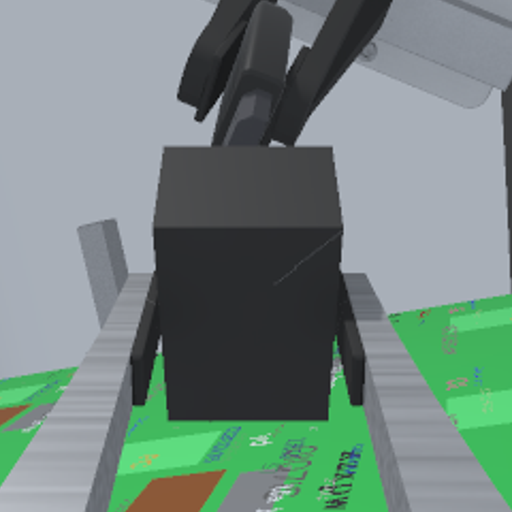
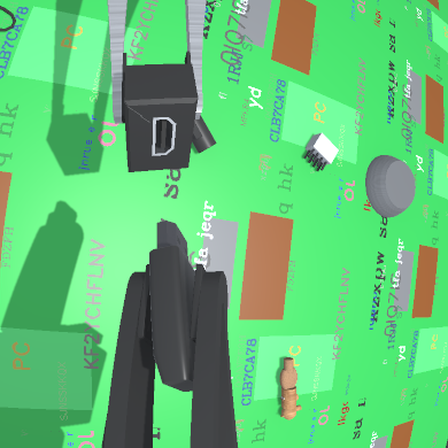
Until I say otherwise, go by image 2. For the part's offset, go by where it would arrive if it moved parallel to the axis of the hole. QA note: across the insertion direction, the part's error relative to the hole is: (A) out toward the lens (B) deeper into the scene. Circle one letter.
B
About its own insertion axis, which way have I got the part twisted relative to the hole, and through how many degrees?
Counterclockwise, through 20.5 degrees.
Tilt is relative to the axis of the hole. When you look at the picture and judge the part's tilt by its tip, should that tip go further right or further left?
The tip should go further left.
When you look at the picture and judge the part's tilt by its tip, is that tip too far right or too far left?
The tip is too far right.
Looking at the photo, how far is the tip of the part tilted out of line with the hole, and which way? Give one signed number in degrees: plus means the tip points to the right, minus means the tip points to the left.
5.2°
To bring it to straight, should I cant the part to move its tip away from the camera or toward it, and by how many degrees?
Tip toward the camera, 3.0°
